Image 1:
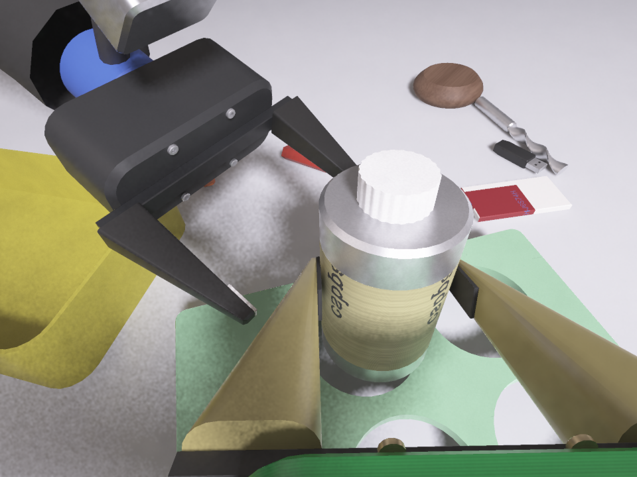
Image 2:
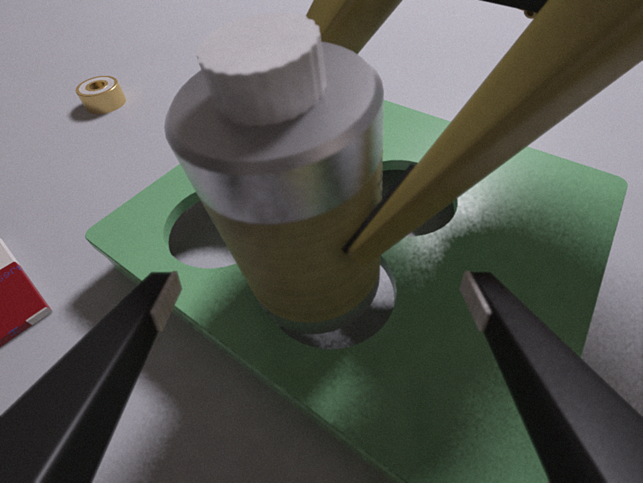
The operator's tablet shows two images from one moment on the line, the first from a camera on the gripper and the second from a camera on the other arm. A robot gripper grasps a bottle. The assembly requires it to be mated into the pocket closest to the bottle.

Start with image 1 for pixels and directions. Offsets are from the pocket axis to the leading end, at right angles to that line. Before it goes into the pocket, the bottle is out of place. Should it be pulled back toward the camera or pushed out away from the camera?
Pulled back
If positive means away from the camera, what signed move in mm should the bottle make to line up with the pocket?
-3 mm
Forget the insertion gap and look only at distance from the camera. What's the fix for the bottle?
Move it toward the camera.
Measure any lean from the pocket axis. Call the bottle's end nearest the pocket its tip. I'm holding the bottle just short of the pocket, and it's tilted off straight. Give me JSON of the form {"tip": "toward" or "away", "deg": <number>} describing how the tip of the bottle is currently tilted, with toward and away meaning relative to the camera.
{"tip": "toward", "deg": 5}
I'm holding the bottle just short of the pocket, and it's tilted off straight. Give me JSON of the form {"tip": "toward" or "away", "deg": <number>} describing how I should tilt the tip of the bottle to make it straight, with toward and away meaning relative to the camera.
{"tip": "away", "deg": 5}
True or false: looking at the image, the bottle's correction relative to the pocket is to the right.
False
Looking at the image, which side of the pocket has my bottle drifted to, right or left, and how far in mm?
Right, 6 mm
